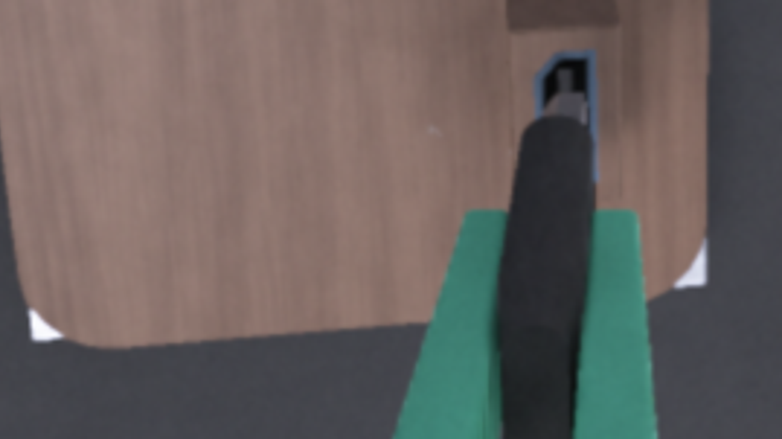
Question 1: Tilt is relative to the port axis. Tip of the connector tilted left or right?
Right

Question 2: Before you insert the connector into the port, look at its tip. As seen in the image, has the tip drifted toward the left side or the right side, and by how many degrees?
The right side, 7 degrees

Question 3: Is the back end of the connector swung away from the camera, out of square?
Yes

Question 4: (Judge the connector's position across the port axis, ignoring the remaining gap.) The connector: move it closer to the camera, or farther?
Farther

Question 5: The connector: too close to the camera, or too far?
Too close

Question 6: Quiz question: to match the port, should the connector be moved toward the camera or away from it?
Away from it
